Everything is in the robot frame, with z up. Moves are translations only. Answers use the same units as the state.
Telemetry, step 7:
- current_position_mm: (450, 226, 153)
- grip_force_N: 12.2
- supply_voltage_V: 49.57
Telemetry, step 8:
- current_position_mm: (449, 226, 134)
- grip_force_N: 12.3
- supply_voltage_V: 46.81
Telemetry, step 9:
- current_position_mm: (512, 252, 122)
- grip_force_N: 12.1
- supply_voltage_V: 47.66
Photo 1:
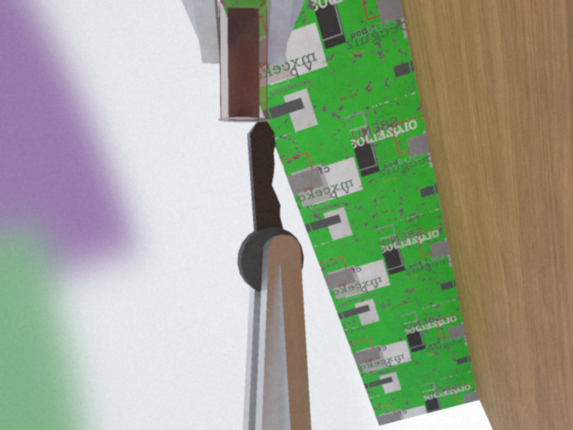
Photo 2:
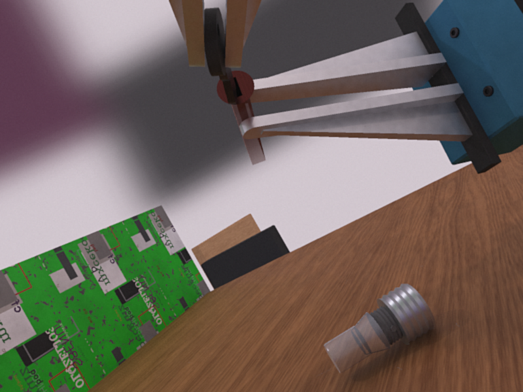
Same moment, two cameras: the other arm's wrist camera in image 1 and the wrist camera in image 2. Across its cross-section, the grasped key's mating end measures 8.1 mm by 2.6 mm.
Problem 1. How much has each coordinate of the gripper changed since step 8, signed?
(63, 26, -12)
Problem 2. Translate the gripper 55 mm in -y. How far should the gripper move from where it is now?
(0, -55, 0)
